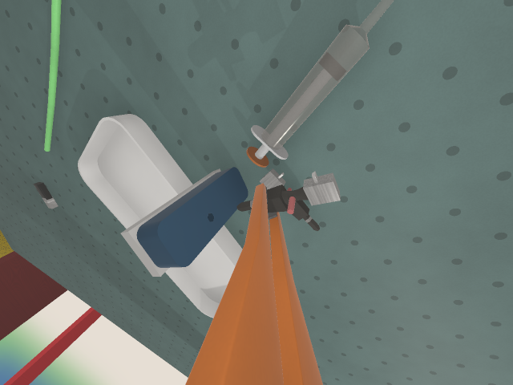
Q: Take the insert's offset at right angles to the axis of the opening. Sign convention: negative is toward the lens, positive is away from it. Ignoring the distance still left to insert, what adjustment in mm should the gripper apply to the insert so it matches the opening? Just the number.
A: -5.2
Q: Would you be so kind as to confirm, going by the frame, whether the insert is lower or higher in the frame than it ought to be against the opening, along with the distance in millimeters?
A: Higher, 2.6 mm
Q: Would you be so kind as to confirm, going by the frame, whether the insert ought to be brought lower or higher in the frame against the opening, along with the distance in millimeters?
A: Lower, 2.6 mm
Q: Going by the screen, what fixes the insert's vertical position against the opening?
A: Bring it lower
